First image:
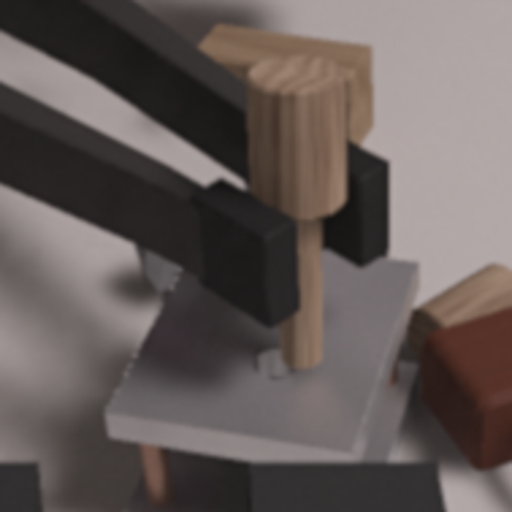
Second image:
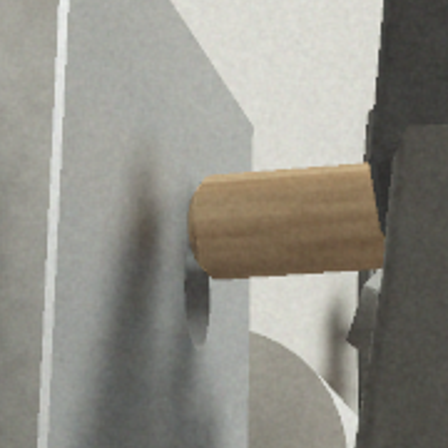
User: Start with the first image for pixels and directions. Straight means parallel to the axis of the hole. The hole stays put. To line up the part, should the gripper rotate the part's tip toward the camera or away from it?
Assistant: Rotate the tip 8° away from the camera.

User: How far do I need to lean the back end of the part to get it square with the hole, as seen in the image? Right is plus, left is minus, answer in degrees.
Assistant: -2°

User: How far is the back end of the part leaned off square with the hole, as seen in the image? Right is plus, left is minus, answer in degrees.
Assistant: 2°

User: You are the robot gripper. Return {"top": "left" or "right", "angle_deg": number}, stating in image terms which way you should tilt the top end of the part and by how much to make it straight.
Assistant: {"top": "left", "angle_deg": 2}

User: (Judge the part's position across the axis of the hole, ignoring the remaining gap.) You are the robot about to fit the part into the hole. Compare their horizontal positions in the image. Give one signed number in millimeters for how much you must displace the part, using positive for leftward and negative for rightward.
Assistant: +4.6 mm
